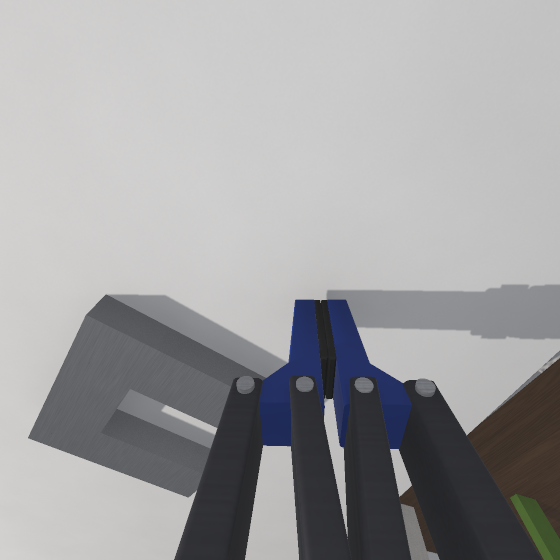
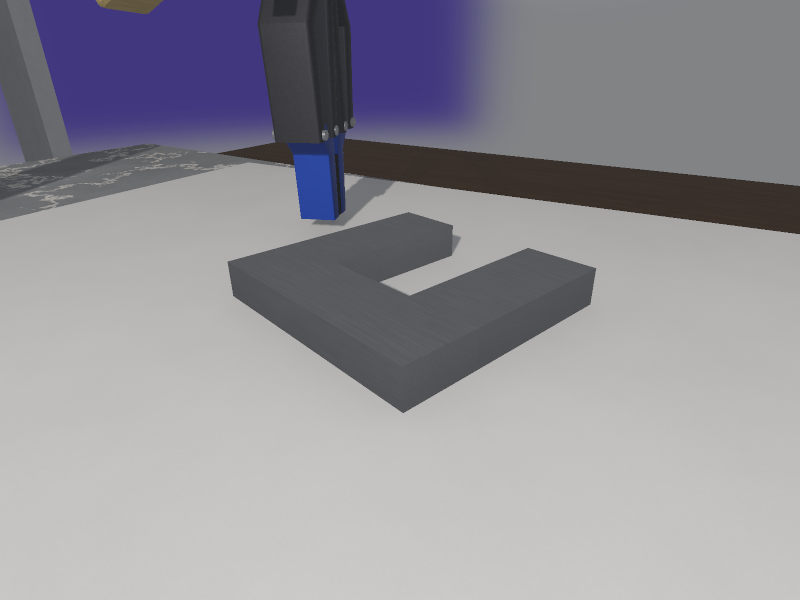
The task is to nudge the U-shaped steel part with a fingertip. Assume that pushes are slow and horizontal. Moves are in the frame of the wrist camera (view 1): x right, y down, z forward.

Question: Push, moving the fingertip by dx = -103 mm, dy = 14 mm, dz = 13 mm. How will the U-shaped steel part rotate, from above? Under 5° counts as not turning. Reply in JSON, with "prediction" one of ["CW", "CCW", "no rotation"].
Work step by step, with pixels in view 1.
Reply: The push goes from (319, 318) to (79, 348).
In view 1, it goes mostly left.
The center of mass is at (144, 409).
The push's line passes above the center of mass.
Pushing left, above the center of mass, turns it counterclockwise.
Answer: {"prediction": "CCW"}

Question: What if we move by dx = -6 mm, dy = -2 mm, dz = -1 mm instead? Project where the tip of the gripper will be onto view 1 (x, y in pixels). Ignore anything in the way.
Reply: (304, 314)
